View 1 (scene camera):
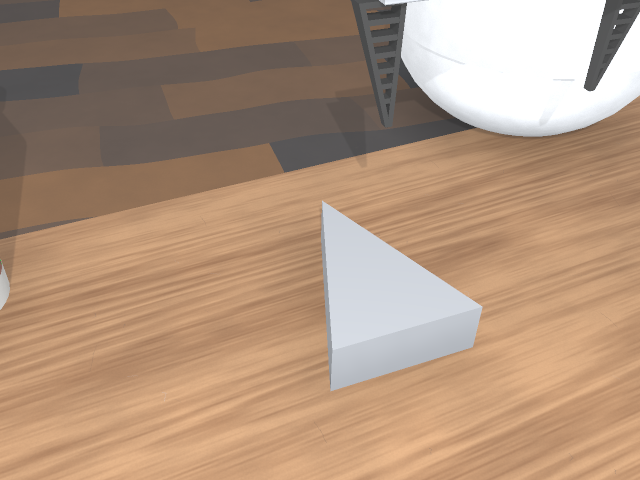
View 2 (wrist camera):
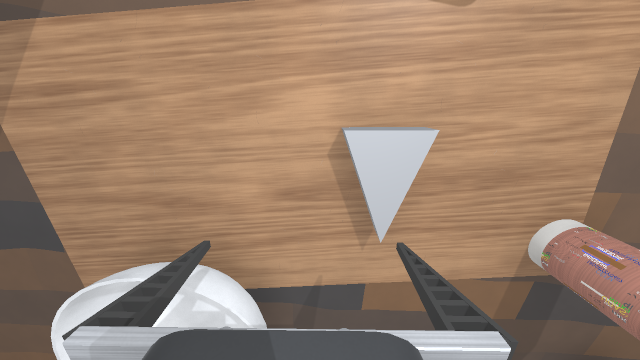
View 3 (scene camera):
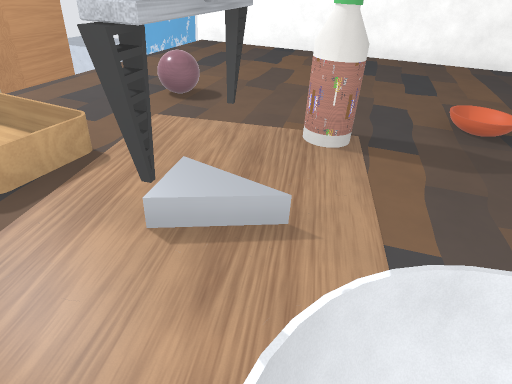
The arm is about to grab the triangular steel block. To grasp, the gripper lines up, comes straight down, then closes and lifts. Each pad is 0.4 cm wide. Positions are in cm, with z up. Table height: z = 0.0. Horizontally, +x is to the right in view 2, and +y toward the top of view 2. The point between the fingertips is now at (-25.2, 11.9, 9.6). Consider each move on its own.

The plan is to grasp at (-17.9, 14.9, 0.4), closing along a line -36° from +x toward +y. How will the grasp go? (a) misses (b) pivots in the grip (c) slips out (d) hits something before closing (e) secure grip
c

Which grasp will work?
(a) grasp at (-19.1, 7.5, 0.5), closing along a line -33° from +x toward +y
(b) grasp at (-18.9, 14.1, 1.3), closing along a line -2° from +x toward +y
(b)

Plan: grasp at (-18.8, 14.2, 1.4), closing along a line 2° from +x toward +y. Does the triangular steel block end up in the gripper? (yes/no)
yes

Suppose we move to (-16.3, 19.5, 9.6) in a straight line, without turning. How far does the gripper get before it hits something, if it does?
All the way

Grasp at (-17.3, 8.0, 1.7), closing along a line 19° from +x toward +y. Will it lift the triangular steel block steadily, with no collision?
No

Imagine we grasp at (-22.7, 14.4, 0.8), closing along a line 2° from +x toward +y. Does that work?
No.

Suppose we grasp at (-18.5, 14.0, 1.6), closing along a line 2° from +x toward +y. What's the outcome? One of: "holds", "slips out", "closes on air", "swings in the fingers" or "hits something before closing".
holds

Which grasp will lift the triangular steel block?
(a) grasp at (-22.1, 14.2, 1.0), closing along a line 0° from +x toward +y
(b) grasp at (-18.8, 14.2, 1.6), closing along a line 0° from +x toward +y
(b)

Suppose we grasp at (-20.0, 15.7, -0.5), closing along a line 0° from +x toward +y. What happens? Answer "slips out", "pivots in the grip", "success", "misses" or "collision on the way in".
collision on the way in

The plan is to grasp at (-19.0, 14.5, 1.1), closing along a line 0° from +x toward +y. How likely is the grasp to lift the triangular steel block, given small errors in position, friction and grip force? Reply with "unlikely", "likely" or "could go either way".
could go either way
